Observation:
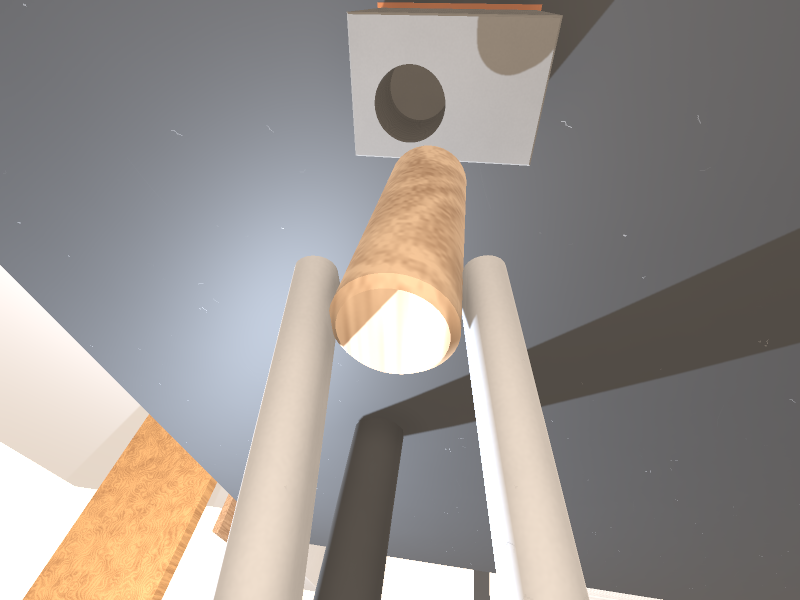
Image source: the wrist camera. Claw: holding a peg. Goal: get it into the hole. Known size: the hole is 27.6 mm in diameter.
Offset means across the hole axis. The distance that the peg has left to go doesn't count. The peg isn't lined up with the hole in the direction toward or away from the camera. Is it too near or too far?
Too far
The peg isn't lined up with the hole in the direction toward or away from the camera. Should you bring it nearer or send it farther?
Nearer
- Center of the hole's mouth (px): [409, 105]
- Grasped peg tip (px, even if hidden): [428, 182]
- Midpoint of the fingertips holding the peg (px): [400, 278]
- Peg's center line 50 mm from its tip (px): [411, 255]
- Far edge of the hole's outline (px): [398, 140]
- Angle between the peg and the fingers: 15°
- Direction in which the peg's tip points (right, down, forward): [0.15, -0.61, 0.78]
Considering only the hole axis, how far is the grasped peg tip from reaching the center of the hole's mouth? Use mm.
Can't tell exactly when looking along the axis: about 23 to 40 mm. A look from the side would settle it.
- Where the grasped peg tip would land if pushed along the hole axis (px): [434, 157]
